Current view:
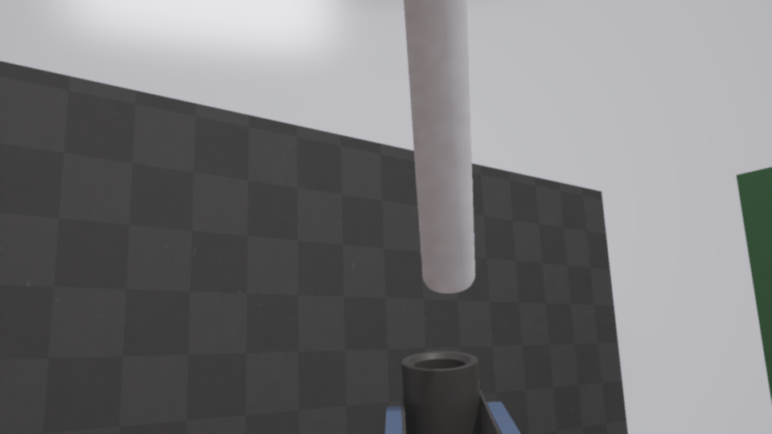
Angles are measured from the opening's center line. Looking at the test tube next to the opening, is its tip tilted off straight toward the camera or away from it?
Its tip is tilted off away from the camera.

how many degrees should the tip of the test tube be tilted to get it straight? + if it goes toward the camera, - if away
+23.0°

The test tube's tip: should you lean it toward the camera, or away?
toward

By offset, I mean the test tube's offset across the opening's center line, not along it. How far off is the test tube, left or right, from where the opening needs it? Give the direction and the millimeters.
2 mm right

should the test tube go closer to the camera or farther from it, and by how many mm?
farther from the camera, 15 mm
